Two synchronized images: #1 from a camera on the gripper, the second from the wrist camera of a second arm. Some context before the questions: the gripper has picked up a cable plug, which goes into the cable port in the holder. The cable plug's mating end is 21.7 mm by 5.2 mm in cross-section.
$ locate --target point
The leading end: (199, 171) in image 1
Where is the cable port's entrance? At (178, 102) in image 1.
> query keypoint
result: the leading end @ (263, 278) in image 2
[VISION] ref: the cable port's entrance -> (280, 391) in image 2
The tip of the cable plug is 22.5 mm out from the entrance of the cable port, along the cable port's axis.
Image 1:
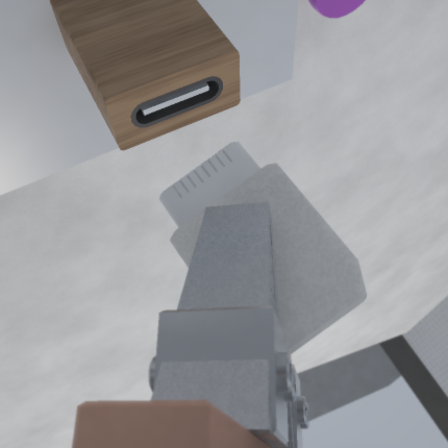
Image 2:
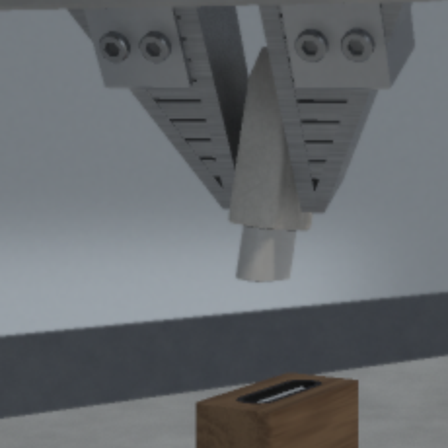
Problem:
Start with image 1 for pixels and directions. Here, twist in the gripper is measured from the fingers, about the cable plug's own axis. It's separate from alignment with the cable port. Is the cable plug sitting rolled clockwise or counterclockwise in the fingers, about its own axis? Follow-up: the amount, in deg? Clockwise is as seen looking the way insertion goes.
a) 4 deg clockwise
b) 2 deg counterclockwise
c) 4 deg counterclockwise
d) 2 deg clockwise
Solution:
c
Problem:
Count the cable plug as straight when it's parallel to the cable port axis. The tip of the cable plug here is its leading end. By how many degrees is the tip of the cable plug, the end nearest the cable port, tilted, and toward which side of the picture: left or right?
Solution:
4° to the left
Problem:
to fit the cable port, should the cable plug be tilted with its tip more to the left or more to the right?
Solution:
right
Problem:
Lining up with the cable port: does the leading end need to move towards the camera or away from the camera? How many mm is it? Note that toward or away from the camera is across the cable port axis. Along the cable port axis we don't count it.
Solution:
away, 2.0 mm
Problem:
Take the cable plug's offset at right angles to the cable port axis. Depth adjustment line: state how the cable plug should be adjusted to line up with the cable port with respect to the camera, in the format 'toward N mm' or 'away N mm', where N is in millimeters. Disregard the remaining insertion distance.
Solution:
away 2.0 mm
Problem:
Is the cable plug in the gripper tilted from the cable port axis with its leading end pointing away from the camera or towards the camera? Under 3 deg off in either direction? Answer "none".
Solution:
towards
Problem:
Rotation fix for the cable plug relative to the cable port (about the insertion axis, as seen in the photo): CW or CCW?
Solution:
CW
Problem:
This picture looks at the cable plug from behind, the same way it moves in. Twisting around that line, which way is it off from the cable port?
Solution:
Counterclockwise.
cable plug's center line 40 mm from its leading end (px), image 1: (311, 319)
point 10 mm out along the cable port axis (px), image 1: (195, 129)
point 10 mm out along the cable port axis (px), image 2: (280, 340)
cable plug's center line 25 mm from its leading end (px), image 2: (282, 149)
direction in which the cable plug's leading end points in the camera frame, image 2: [-0.14, 0.99, 0.02]
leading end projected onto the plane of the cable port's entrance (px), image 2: (264, 395)
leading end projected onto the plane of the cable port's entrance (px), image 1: (159, 107)
